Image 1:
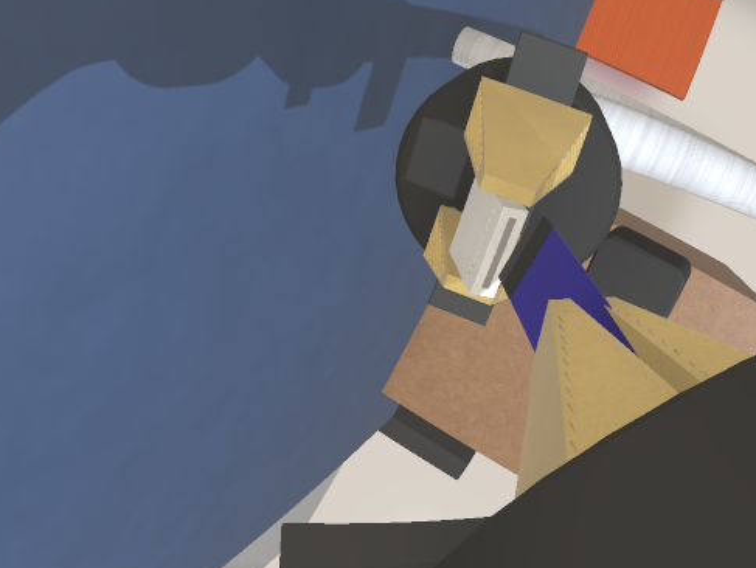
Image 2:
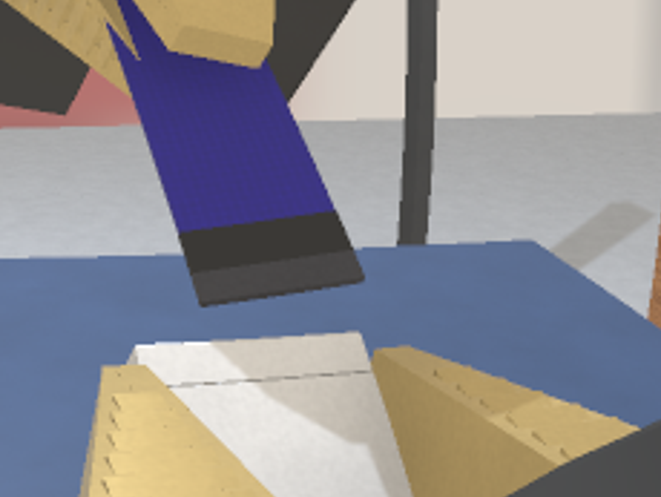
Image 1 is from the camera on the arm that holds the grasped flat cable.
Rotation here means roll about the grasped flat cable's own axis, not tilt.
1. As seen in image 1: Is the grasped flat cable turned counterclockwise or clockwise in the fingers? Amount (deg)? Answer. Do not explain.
Clockwise, 21°
